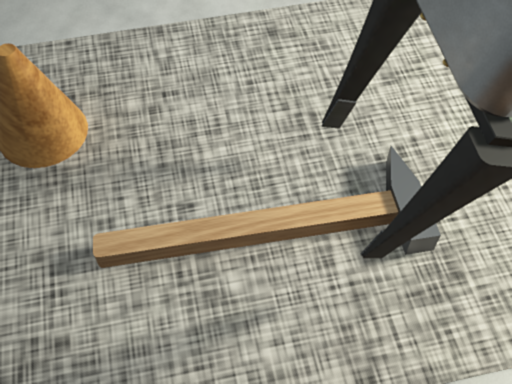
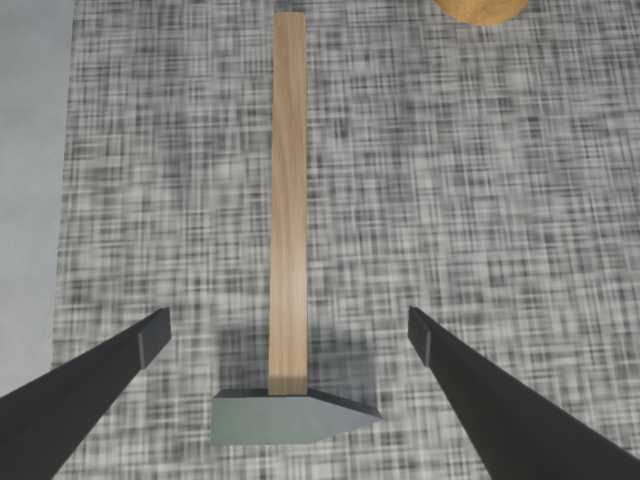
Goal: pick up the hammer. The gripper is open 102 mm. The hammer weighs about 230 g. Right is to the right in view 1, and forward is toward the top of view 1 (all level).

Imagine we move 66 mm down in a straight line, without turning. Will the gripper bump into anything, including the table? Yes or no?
Yes
